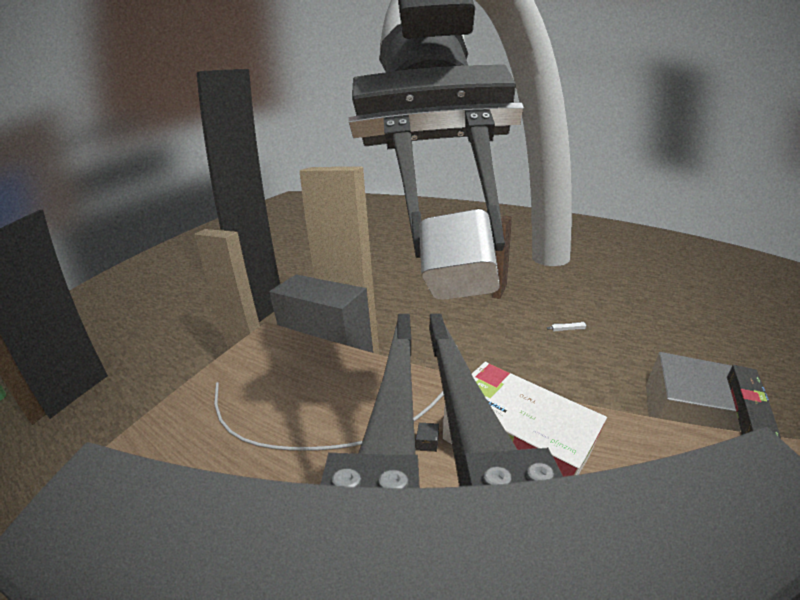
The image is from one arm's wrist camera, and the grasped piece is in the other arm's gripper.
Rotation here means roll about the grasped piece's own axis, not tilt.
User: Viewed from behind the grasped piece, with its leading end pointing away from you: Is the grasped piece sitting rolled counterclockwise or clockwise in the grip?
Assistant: clockwise

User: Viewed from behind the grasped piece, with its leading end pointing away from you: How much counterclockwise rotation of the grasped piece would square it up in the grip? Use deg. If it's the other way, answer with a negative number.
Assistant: 12

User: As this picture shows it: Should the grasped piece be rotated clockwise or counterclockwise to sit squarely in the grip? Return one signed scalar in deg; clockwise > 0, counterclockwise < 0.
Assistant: 12

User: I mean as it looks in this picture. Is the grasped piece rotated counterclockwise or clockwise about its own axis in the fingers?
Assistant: counterclockwise

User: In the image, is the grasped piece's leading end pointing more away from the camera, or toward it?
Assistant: toward
